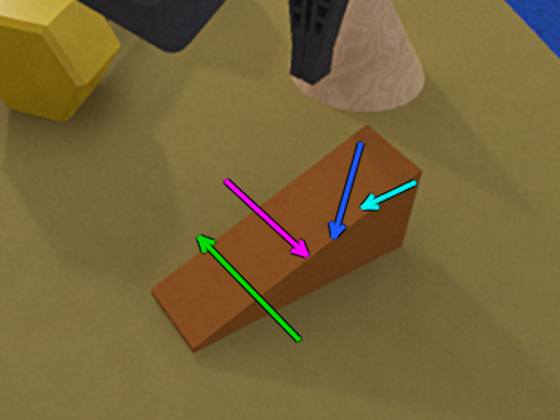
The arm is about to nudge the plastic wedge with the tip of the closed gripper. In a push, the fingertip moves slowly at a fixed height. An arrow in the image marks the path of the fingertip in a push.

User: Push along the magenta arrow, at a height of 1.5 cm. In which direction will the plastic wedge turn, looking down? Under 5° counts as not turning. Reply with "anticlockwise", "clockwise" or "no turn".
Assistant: anticlockwise
